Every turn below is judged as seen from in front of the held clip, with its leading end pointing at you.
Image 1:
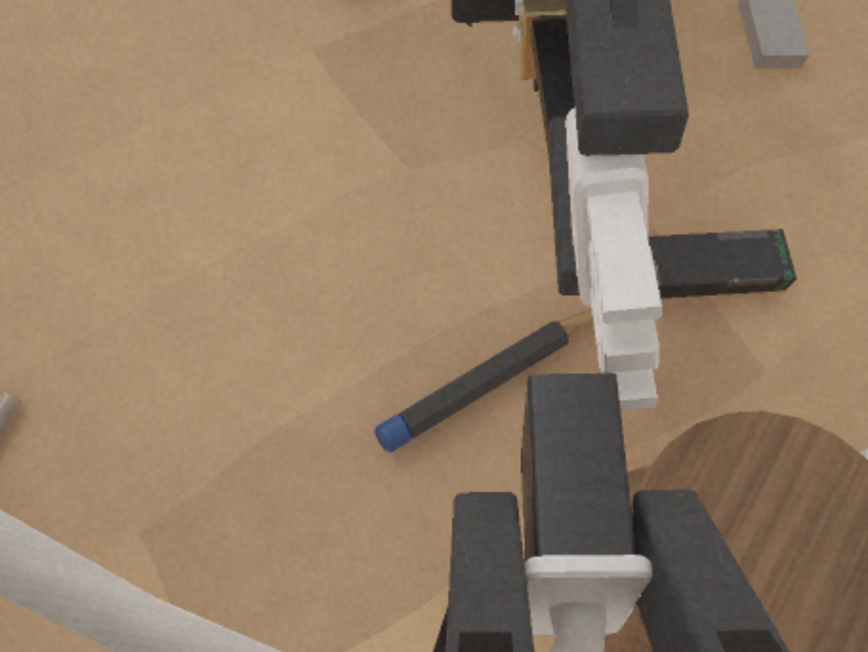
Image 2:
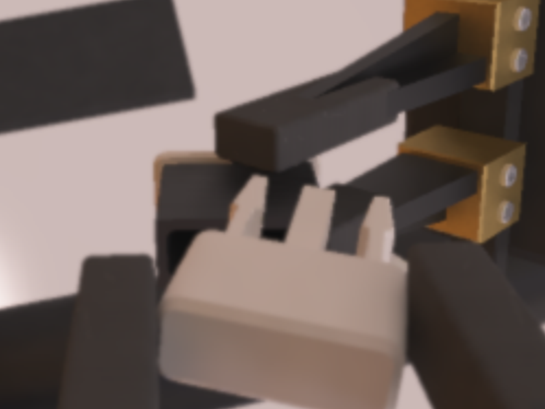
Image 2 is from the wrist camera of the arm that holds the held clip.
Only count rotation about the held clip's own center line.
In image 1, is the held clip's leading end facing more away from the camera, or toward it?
toward
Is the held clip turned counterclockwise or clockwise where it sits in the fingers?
counterclockwise
